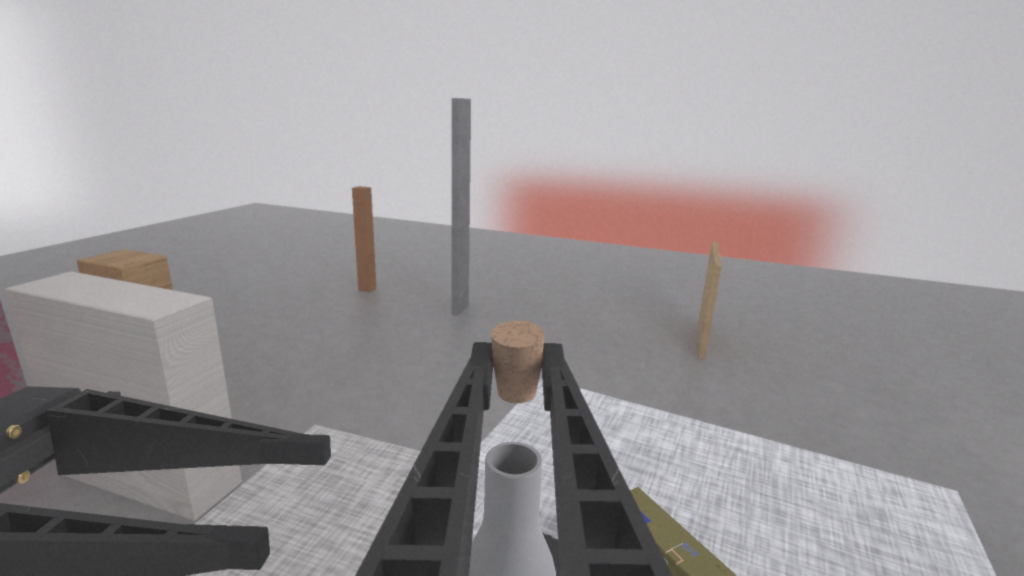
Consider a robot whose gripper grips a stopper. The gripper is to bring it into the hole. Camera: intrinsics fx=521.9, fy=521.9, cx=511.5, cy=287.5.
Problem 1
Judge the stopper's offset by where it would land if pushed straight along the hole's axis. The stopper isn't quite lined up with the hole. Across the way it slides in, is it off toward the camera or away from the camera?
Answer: away
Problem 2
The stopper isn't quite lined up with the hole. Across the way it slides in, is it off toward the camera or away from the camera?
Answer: away
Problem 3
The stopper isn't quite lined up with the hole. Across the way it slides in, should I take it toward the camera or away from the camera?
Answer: toward
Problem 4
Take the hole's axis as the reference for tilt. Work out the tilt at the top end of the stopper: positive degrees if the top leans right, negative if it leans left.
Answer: -1.6°
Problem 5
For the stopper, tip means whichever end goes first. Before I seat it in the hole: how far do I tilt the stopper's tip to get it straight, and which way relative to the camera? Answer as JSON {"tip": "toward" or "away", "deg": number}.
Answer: {"tip": "toward", "deg": 5.5}
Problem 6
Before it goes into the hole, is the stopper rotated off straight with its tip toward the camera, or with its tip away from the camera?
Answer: It's rotated with its tip away from the camera.
